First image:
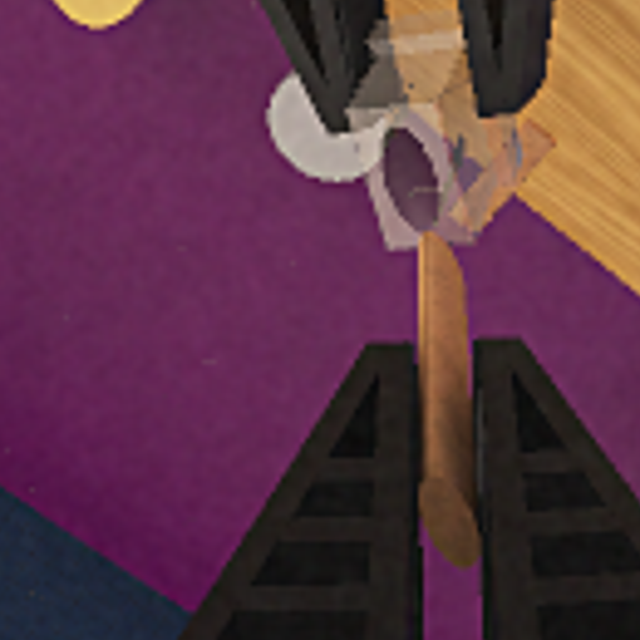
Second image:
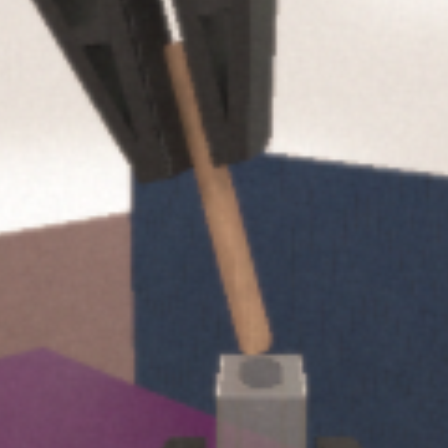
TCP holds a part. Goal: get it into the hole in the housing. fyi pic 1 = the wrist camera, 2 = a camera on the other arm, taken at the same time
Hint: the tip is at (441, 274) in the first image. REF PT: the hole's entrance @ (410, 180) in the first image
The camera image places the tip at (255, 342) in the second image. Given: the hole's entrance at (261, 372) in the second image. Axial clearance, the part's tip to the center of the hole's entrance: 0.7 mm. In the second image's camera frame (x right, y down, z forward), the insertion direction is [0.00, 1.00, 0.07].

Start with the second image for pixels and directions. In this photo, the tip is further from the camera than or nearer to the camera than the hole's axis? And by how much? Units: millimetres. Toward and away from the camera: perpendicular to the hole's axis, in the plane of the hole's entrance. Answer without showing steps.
further, 12 mm
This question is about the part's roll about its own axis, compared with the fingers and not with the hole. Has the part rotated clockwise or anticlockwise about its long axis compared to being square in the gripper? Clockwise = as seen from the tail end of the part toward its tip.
anticlockwise
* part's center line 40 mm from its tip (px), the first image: (449, 505)
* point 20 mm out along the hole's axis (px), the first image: (363, 282)
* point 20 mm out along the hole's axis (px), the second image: (261, 217)
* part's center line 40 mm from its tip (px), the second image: (184, 60)
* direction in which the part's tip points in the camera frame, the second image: [0.24, 0.97, 0.07]
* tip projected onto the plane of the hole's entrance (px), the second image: (255, 347)
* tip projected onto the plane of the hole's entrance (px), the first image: (442, 270)
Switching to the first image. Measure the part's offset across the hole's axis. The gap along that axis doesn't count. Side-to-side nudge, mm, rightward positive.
-7 mm
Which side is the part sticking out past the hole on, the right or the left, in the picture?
right
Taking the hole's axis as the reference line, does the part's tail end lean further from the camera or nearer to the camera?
nearer
